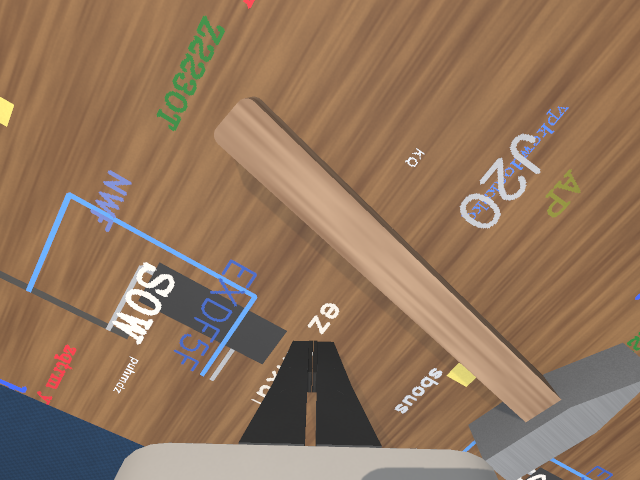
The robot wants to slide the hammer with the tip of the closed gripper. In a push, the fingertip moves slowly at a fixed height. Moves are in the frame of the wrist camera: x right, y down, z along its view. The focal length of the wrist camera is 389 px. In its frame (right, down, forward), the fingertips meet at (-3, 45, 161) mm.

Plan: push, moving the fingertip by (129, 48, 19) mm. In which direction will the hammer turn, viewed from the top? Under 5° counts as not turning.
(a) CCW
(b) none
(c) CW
a

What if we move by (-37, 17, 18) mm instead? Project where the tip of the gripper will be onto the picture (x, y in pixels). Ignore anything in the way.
(232, 375)
